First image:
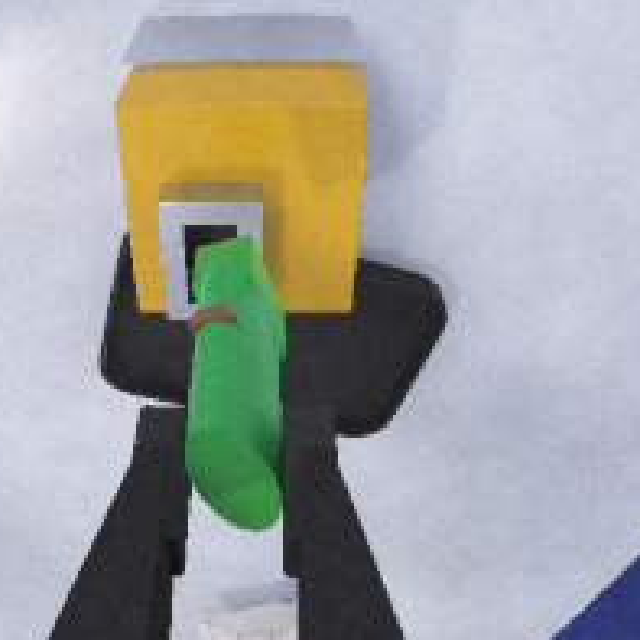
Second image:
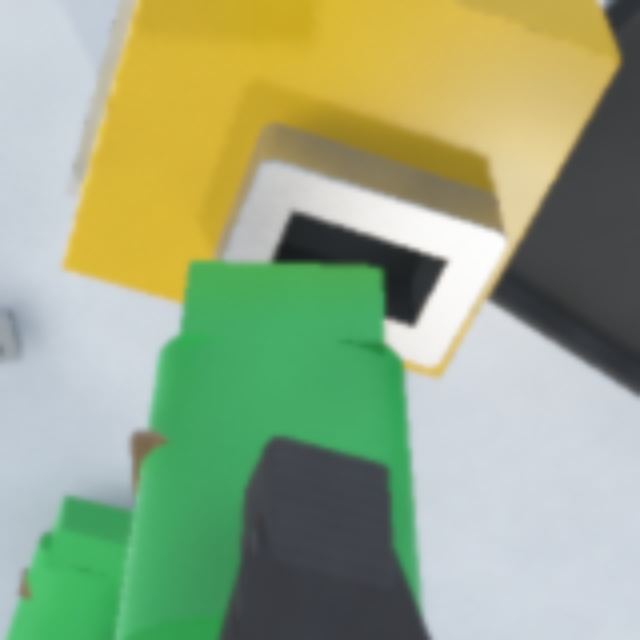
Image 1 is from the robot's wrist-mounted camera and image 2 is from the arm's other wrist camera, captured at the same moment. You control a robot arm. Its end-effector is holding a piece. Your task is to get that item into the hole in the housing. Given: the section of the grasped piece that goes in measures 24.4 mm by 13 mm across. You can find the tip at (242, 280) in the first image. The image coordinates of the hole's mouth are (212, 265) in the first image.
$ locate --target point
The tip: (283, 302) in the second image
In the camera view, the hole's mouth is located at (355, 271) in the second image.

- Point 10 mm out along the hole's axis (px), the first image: (210, 288)
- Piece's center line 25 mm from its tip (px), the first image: (239, 355)
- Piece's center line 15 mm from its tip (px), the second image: (281, 376)
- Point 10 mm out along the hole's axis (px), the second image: (357, 310)
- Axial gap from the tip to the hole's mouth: 25.7 mm
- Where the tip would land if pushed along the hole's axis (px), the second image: (287, 195)
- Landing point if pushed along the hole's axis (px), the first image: (244, 220)

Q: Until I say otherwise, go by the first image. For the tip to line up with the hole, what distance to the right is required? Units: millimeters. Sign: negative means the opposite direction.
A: -7.7

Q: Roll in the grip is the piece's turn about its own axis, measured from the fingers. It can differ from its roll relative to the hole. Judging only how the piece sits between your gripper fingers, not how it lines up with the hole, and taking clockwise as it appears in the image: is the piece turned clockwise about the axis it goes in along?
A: No

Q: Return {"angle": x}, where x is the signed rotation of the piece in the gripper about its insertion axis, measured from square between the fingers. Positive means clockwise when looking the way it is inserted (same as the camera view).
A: {"angle": -17.4}

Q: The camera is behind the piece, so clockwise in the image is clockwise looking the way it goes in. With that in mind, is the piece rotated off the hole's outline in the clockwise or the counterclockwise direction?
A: It's rotated off in the counterclockwise direction.

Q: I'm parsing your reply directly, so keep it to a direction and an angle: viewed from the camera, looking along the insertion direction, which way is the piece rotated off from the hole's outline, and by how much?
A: counterclockwise 17.4°

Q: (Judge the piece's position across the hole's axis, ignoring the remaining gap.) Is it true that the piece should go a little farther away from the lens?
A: Yes

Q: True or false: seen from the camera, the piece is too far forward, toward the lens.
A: True

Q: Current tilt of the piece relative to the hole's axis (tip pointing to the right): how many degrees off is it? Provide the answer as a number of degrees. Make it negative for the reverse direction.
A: 0.0

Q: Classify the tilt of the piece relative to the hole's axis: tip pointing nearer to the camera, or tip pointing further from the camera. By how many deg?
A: 0.0°

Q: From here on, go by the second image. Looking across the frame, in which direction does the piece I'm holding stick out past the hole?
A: To the left.

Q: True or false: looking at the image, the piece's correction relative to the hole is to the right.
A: True
